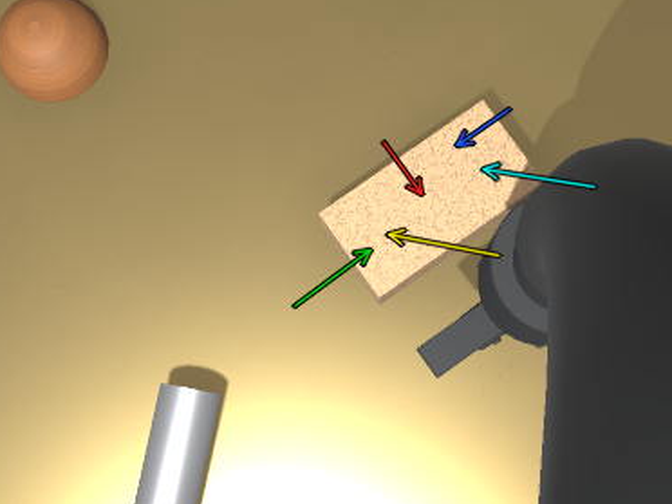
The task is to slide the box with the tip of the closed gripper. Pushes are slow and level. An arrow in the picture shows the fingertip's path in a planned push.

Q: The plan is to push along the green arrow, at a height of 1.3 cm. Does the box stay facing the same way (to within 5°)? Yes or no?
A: Yes
